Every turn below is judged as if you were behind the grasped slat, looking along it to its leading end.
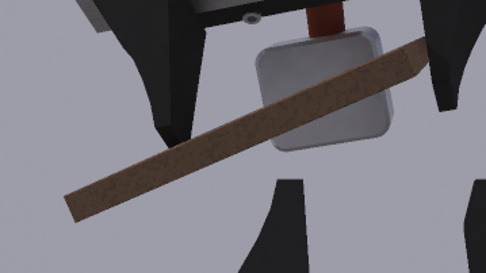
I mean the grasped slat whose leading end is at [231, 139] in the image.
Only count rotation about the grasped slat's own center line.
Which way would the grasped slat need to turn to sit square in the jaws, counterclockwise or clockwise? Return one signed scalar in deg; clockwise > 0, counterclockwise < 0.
-13.7
